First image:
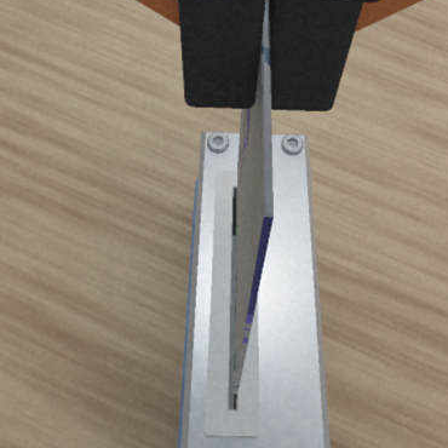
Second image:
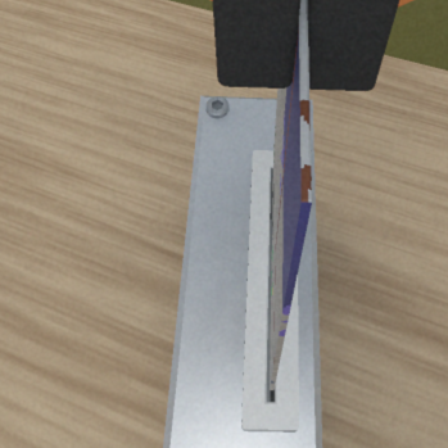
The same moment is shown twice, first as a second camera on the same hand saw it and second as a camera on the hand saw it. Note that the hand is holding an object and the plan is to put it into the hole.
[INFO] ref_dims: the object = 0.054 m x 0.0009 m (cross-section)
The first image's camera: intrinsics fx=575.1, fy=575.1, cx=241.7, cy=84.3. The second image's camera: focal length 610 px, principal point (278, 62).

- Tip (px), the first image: (237, 264)
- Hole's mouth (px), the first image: (234, 285)
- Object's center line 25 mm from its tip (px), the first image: (242, 219)
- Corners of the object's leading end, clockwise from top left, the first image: (237, 168), (240, 168), (237, 386), (233, 386)
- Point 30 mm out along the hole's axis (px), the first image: (238, 237)
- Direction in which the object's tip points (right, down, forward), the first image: [-0.04, 0.61, 0.79]
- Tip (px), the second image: (273, 253)
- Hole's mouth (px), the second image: (272, 271)
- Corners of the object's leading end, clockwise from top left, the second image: (273, 150), (277, 151), (274, 382), (269, 382)
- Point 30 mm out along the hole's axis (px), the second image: (278, 220)
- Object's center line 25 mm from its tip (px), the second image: (278, 205)
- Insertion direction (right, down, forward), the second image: [-0.05, 0.61, 0.79]
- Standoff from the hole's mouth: 13.0 mm
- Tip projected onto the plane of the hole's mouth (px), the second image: (271, 272)
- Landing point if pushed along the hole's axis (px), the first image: (236, 283)

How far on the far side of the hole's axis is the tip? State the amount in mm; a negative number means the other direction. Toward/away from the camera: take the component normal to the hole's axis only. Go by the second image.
-0.4

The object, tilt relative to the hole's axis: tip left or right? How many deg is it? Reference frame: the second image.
Right, 0.3°

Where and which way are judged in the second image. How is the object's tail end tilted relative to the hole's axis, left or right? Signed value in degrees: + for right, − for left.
-0.3

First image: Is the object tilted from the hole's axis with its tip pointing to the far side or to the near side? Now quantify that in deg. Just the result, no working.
Far side, 0.1°

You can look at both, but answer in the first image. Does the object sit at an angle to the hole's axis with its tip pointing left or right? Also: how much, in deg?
Left, 0.3°

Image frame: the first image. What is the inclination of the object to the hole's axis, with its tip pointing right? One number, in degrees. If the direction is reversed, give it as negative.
-0.3
